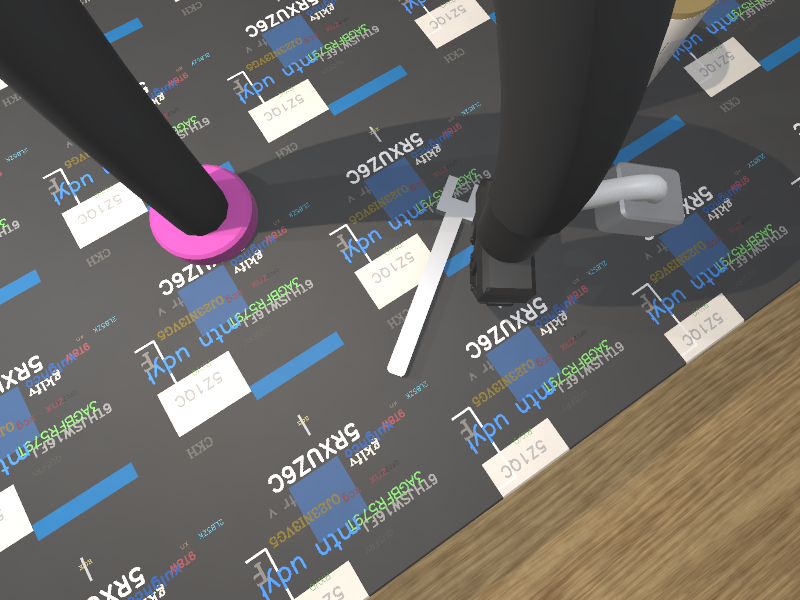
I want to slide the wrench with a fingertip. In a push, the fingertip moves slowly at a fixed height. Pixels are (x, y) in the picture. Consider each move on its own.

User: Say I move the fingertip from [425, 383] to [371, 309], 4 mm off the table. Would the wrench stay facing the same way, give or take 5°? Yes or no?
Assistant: No

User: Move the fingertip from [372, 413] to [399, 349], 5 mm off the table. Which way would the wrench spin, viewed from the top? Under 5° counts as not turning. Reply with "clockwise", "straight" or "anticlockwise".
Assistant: straight

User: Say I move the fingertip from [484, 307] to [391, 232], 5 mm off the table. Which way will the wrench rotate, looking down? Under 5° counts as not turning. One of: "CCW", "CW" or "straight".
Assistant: CW
